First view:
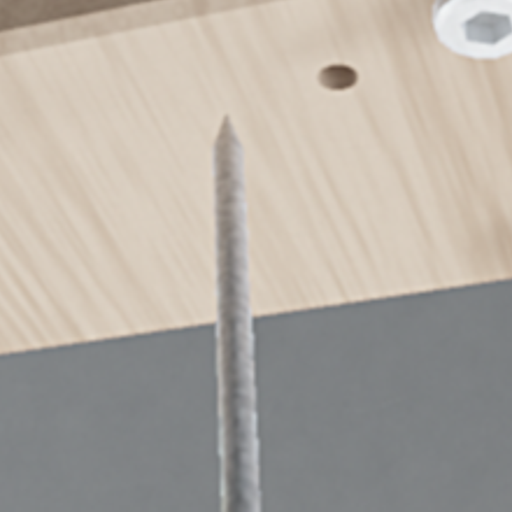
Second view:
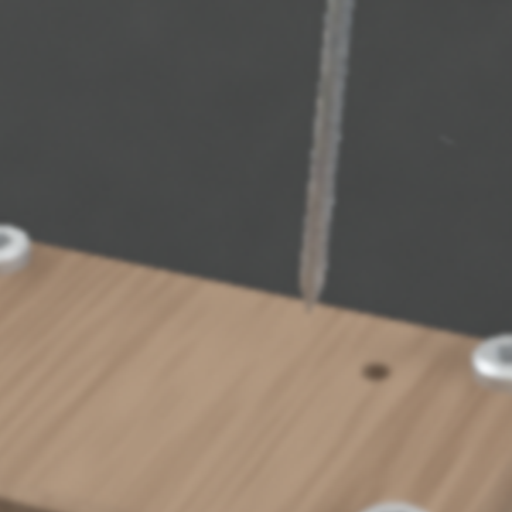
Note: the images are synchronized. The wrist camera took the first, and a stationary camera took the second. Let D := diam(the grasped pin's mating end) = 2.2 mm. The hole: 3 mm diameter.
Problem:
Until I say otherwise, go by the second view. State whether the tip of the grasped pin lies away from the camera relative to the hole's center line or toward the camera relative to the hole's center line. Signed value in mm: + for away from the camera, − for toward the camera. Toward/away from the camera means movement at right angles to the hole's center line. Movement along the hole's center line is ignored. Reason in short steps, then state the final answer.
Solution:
The second view: leading end at (308, 313), hole at (375, 371)
The first view: leading end at (226, 116), hole at (337, 77)
Let g be the gap along the axis, d the offset away from the second view's camera, and s the offset to the right in the second view
s ≈ -6.0 mm
In the second view it looks 5.4 mm out along the axis: 0.84 g + 0.54 d + 0.01 s = 5.4
In the first view it looks 2.5 mm out along the axis: 0.77 g - 0.5 d - 0.4 s = 2.5
Solving: g = 3.3 mm, d = 4.9 mm
Answer: 4.9
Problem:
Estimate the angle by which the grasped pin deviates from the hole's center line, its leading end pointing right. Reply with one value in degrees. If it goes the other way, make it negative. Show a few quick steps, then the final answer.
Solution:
Leading end at (308, 313)
20 mm back along its center line: (328, 115)
If it were straight, that would be at (304, 119)
The difference has a component of 24.9 px right
At about 11.19 px/mm, that's 24.9 / 11.19 = 2.2 mm
Its back end leans asin(2.2 / 20) = 6° that way, so its leading end points left
Answer: -6
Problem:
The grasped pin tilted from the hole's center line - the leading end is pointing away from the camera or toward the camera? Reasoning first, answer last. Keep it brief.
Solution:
If it were straight, the grasped pin would be seen about 59° from end-on
It's seen about 62° from end-on
Its back end leans 62 - 59 = 3° away from the camera, so its leading end points toward the camera
Answer: Toward
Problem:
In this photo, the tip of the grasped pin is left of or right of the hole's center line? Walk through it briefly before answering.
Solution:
Leading end at (308, 313), hole at (375, 371)
Gap along the axis ≈ 3.4 mm
Pushed straight in, it lands at (309, 344)
Its miss has a component of 65.6 px left
Scale that way ≈ 10.84 px/mm
Offset = 65.6 / 10.84 = 6.1 mm
Answer: Left
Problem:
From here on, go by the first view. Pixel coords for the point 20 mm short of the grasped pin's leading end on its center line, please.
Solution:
(234, 338)
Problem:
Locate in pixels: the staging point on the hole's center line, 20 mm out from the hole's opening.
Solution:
(341, 315)
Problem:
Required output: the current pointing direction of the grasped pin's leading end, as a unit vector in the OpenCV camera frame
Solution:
[0.03, -0.73, 0.69]
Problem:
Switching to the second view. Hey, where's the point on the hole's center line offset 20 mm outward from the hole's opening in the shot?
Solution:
(373, 177)
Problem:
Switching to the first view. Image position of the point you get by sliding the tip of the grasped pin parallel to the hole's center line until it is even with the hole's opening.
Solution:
(227, 79)
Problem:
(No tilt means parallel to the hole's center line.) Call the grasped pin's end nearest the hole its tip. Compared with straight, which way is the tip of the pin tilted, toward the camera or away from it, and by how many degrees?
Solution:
Away from the camera, 7°
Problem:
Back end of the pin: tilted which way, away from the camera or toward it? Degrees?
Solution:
Toward the camera, 7°
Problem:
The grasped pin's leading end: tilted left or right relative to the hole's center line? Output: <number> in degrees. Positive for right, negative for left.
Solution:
-3
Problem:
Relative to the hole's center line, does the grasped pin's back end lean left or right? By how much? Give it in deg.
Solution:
3° right
